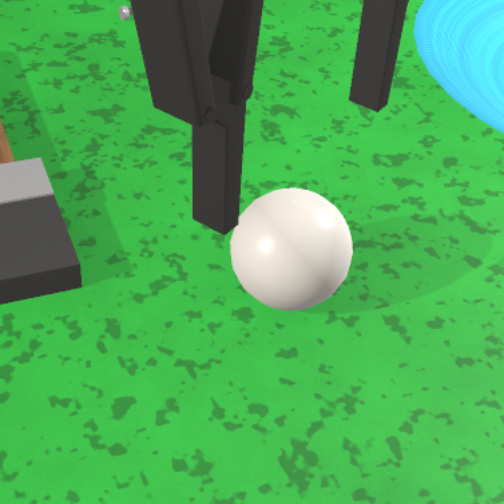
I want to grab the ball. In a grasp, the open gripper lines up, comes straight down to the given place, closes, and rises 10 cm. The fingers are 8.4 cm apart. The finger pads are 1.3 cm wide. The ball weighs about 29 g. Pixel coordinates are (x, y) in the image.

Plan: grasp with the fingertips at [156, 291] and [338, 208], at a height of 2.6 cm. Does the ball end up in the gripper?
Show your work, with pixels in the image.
Way in: clear.
The fingers overlap it by 1.9 cm from their tips.
Width at the pads: 4.3 cm
Once gripped, the pads press on it about 10° from head-on.
Weight: about 29 g
Center of mass: [291, 249], 0.5 cm horizontally from the middle of where it's gripped
The pads can hold that.
Answer: Yes
